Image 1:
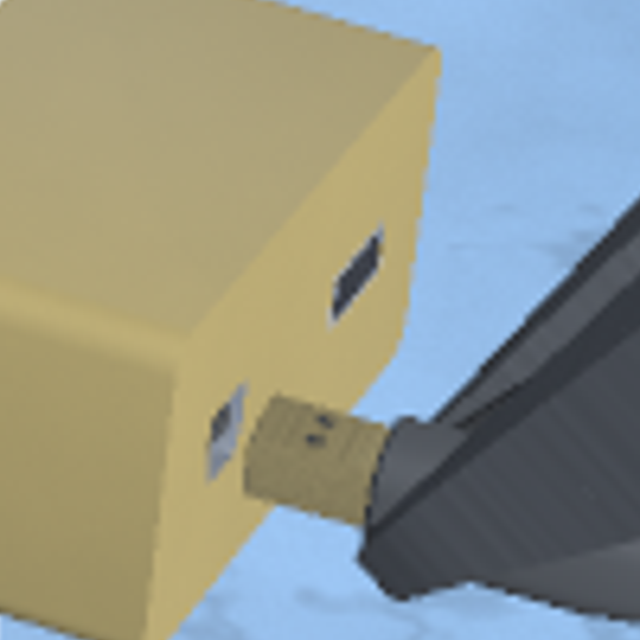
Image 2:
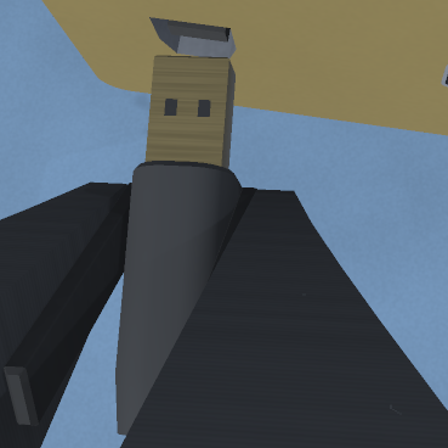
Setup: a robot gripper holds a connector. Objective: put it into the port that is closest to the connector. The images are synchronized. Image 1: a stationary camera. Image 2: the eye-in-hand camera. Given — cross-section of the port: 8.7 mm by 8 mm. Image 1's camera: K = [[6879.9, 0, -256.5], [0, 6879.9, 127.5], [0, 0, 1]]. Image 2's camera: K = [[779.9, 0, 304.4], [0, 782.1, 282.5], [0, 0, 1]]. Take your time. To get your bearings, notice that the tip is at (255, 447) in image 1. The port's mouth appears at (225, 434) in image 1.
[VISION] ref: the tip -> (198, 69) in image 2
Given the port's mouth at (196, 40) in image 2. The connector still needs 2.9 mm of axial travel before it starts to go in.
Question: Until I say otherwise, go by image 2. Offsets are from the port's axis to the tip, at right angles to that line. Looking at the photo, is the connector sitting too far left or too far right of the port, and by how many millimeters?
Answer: Too far right, 0.8 mm
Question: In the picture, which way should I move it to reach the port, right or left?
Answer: left
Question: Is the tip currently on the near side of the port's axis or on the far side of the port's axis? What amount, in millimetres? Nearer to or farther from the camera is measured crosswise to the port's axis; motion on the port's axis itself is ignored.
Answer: Far side, 0.6 mm
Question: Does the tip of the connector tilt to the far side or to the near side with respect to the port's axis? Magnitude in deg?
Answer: Near side, 1°
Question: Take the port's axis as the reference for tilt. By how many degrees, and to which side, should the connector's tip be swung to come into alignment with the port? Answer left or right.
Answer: 6 degrees, right
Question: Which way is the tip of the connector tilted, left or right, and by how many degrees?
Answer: Left, 6 degrees
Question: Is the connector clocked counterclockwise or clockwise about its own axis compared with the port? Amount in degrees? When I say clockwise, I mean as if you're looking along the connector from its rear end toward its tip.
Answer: Counterclockwise, 1°
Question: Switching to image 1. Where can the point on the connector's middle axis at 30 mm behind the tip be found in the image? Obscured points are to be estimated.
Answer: (568, 535)
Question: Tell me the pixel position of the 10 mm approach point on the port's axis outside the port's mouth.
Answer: (325, 465)
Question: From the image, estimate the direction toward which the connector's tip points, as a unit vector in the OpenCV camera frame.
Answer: [-0.93, -0.26, 0.24]
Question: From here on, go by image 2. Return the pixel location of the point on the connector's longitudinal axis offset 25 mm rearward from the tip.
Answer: (180, 296)
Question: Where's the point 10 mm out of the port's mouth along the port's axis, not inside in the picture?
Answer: (179, 127)
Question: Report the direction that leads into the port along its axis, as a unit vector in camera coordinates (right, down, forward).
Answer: [0.16, -0.97, 0.15]
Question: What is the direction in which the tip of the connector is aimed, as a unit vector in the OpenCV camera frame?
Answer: [0.06, -0.99, 0.12]
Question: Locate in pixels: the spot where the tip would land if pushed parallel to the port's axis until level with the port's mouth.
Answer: (203, 44)
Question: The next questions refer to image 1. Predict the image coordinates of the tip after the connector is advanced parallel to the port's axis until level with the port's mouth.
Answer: (226, 438)
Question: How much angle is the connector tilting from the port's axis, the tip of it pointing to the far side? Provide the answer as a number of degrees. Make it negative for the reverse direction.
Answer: -6
